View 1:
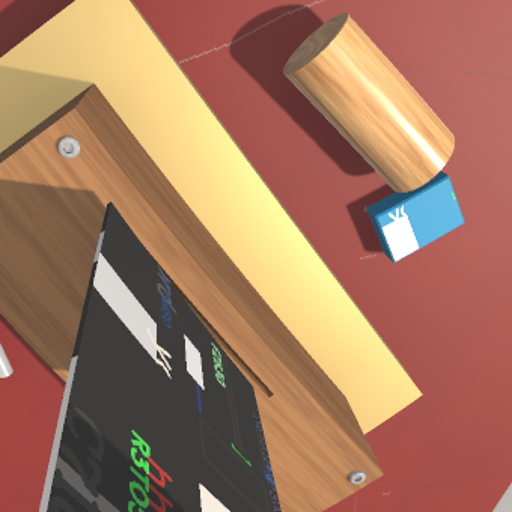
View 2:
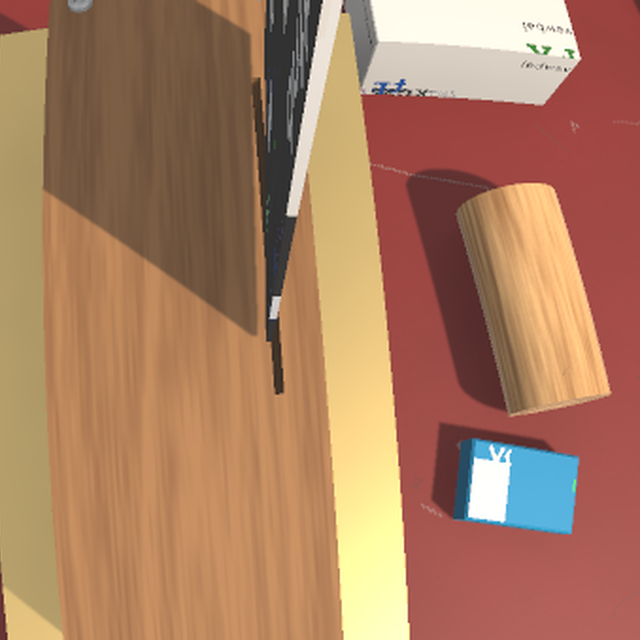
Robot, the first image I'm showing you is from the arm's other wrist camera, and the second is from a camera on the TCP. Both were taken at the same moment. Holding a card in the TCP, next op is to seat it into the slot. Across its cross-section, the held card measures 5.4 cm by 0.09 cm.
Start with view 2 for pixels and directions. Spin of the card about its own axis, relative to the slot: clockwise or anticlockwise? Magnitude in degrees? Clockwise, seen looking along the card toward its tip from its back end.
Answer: 4° clockwise
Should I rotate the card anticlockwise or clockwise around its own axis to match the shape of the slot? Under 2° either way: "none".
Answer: Anticlockwise
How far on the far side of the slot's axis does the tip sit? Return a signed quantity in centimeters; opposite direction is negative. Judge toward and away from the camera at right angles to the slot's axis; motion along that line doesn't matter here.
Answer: 0.7
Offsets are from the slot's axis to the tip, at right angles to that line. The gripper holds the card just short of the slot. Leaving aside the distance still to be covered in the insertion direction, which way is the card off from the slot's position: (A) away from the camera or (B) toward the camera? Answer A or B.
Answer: A
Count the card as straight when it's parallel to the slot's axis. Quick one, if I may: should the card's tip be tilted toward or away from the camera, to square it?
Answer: Toward
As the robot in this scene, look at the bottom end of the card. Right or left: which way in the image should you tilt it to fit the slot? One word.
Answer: left
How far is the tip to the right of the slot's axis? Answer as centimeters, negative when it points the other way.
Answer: -0.1
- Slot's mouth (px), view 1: (202, 319)
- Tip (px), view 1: (185, 304)
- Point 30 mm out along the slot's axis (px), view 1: (215, 402)
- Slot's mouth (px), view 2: (266, 222)
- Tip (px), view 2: (268, 172)
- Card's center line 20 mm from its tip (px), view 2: (273, 110)
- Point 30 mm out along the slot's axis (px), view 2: (284, 128)
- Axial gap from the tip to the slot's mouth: 0.4 cm
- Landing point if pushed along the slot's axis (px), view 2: (266, 182)
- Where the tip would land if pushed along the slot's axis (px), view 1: (184, 296)
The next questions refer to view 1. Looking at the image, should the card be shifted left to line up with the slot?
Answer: No
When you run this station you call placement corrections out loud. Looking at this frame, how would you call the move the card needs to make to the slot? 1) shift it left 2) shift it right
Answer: 2
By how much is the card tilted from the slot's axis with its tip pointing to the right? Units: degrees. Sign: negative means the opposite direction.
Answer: 1
